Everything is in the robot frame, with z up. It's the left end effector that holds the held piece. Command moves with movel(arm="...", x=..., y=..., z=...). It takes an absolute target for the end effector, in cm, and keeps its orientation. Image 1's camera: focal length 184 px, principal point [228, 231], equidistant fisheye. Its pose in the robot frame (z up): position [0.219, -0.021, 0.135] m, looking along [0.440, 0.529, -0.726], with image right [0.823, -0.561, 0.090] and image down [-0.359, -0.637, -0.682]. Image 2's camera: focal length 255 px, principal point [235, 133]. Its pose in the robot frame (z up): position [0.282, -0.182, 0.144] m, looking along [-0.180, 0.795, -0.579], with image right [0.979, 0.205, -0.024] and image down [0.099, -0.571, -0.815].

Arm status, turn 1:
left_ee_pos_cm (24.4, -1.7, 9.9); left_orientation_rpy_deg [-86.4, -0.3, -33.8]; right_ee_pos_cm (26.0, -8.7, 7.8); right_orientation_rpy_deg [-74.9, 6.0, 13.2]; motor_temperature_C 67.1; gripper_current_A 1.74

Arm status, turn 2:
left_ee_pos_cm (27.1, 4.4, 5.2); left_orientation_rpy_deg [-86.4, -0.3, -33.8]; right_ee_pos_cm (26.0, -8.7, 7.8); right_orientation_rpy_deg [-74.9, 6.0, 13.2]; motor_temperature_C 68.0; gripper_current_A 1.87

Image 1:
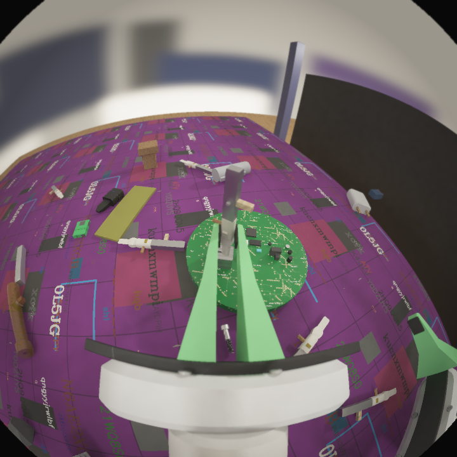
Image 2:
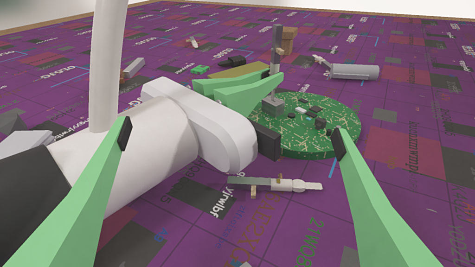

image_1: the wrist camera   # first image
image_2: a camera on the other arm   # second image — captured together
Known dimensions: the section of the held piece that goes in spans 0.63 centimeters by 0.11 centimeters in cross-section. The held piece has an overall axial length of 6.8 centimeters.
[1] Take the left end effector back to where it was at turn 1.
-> movel(arm="left", x=24.4, y=-1.7, z=9.9)
